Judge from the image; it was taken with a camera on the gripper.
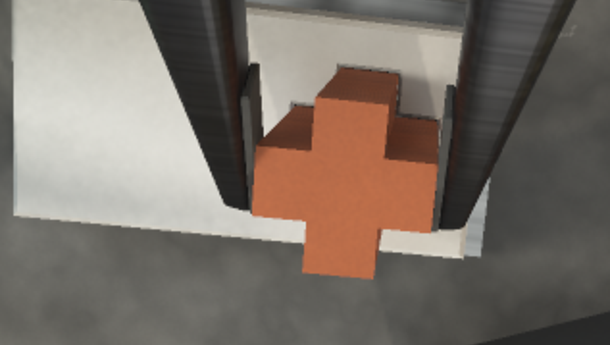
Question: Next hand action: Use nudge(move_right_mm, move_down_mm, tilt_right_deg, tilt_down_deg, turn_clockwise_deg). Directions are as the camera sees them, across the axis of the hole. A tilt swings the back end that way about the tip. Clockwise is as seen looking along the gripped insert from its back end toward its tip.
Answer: nudge(-0.1, 0.0, 0, 0, 0)

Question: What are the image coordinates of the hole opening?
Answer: (363, 141)

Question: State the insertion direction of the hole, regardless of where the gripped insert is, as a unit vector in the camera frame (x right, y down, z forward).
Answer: [-0.06, -0.25, 0.97]

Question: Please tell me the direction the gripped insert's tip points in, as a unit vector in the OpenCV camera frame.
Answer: [-0.06, -0.25, 0.97]

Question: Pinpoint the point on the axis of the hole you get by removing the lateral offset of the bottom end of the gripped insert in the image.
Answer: (363, 141)

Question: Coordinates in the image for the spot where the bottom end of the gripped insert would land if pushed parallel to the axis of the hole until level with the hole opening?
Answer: (364, 141)
